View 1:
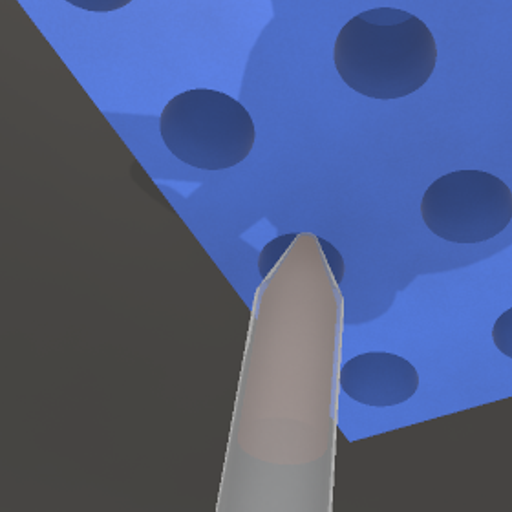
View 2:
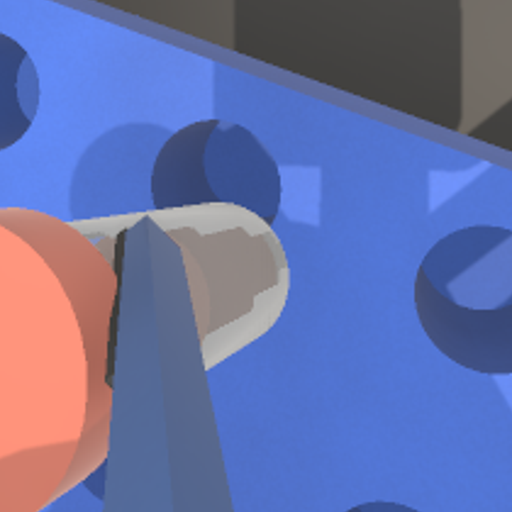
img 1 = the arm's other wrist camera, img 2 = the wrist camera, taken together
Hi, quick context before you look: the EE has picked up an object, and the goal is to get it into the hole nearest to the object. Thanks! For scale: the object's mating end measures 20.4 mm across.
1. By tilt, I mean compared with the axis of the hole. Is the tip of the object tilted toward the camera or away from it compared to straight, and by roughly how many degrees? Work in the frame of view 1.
Toward the camera, 7.5°
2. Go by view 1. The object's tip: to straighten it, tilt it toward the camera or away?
Away, by 7.5°.
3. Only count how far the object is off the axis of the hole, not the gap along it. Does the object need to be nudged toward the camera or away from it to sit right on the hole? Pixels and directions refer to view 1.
Away from it
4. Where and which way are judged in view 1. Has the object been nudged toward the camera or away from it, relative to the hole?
Toward it
